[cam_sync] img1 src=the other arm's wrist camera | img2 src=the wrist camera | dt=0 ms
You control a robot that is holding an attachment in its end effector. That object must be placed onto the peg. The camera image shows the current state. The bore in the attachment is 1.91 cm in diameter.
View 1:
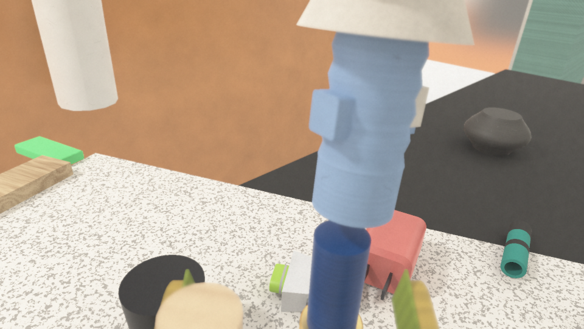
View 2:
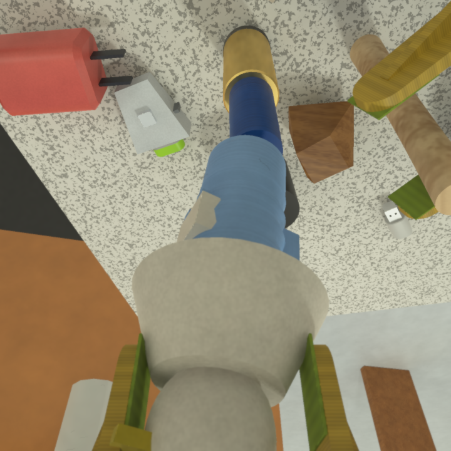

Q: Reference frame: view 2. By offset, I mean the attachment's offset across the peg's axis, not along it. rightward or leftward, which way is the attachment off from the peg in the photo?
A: leftward
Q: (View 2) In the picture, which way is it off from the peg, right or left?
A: left
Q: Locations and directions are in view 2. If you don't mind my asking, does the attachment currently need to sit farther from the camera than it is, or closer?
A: farther
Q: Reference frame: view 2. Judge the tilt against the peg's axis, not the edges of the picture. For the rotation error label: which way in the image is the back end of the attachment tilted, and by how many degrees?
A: Left, 7°
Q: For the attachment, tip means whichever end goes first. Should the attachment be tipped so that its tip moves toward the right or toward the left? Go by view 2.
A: Its tip should move toward the left.
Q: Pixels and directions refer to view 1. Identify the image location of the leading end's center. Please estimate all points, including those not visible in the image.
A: [352, 207]
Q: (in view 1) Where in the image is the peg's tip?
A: [342, 236]
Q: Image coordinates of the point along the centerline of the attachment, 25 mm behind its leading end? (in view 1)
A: [365, 128]
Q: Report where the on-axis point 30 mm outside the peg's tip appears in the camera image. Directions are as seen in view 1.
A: [353, 148]
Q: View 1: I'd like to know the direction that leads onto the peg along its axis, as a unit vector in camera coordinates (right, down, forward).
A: [-0.05, 0.88, 0.47]
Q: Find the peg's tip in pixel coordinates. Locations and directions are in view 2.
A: [256, 153]
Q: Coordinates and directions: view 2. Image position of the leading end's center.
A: [246, 168]
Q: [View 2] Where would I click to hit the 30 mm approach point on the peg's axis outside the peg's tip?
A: [262, 215]
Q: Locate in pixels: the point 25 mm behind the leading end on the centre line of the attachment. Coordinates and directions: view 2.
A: [238, 224]
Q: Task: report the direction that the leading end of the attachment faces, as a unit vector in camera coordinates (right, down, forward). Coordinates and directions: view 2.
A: [0.12, -0.71, 0.69]
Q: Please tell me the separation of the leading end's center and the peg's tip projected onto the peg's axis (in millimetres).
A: 9
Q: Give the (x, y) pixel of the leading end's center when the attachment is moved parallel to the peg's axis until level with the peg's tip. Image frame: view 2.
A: [245, 151]
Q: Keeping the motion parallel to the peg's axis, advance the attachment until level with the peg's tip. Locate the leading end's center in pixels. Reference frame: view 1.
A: [348, 230]
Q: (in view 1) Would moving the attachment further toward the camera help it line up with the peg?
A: Yes
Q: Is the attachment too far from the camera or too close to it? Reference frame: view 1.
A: Too far from the camera, by 3 mm.
